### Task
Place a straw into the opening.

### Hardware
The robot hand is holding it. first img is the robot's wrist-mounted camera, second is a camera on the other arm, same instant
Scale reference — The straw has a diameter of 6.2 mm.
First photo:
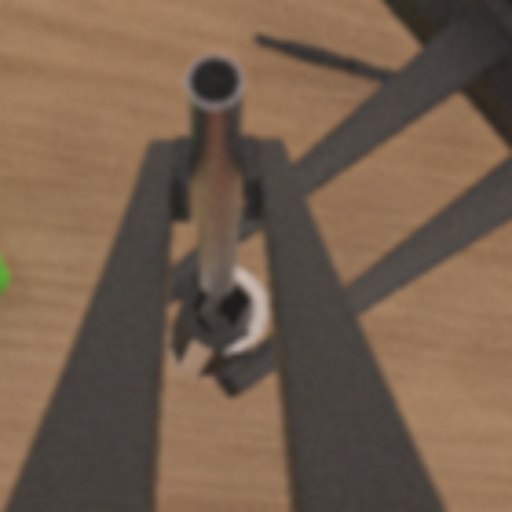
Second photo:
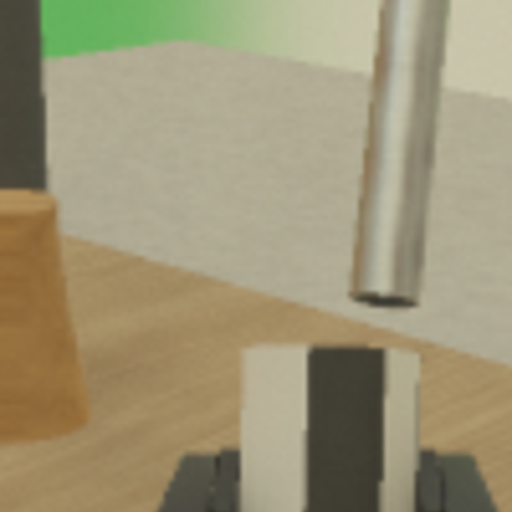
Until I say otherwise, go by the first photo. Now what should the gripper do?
Swing the straw's rear end 6° right, pivoting on its tip. Move the straw 4.3 mm down in the image. Then guide it straight in.
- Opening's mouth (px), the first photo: (224, 308)
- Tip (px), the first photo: (218, 278)
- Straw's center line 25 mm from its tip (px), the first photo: (217, 241)
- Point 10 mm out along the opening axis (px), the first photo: (231, 296)
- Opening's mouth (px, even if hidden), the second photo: (332, 353)
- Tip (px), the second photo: (384, 301)
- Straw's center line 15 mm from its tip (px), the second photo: (401, 133)
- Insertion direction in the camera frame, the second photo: [-0.03, 1.00, -0.05]
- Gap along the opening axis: 4.5 mm
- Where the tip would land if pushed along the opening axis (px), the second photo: (382, 353)
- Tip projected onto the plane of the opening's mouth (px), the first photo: (215, 284)
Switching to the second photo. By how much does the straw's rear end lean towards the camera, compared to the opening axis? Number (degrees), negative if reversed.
-5
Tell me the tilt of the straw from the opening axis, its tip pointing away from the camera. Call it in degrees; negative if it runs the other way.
-5
